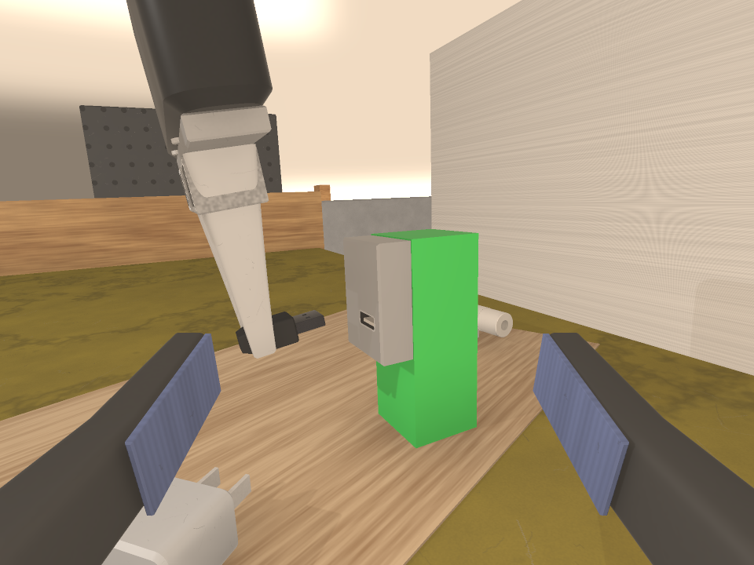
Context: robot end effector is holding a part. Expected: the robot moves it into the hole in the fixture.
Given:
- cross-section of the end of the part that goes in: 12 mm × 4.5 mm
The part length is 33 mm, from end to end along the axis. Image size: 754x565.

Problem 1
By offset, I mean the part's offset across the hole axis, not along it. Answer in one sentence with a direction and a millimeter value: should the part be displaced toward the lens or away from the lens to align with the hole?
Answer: It should be displaced 14.8 mm toward the lens.
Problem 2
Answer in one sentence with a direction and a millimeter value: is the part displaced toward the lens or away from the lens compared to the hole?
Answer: It is displaced 14.8 mm away from the lens.
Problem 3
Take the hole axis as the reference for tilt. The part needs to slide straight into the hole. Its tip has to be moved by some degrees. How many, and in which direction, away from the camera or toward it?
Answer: 5 degrees, away from the camera.
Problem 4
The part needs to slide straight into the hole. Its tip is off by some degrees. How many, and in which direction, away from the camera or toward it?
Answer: 5 degrees, toward the camera.
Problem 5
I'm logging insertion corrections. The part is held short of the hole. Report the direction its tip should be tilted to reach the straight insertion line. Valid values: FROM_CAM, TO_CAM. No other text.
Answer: FROM_CAM
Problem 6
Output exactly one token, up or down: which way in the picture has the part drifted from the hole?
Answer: up
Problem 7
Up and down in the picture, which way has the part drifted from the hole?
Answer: Up
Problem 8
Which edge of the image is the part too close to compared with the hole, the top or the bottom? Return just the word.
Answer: top
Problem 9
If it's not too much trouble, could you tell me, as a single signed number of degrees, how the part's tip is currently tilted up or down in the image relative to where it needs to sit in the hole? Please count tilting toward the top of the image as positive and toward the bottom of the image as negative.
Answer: +7°
